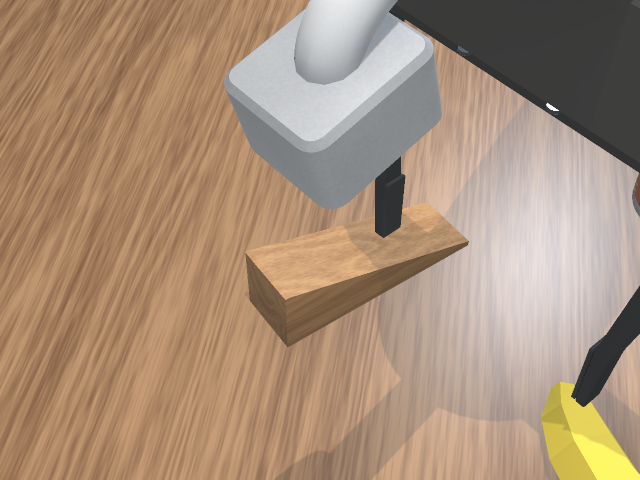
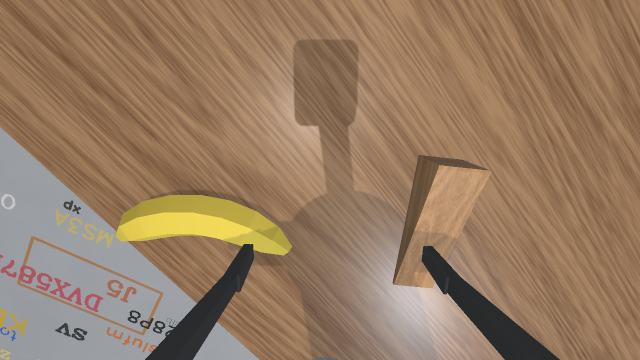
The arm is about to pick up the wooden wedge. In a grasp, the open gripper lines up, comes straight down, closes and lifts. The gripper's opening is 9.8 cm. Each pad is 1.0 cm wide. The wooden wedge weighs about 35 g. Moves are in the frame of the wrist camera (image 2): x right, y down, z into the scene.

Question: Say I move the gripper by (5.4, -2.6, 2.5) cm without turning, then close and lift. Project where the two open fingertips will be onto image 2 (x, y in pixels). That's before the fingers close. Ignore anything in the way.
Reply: (342, 203) and (488, 205)

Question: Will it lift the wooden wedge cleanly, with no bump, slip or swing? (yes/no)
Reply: yes

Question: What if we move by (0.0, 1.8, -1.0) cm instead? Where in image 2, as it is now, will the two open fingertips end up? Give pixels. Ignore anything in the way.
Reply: (249, 288) and (428, 290)

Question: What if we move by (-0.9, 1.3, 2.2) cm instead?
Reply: (247, 263) and (396, 264)

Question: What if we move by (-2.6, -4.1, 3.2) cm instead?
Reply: (227, 181) and (368, 182)

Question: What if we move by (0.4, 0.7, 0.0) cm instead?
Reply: (260, 263) and (429, 265)

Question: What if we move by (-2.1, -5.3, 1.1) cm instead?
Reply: (224, 162) and (382, 164)

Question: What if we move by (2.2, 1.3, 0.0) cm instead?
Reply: (291, 273) and (459, 275)

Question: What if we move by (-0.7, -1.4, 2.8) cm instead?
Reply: (253, 220) and (396, 222)
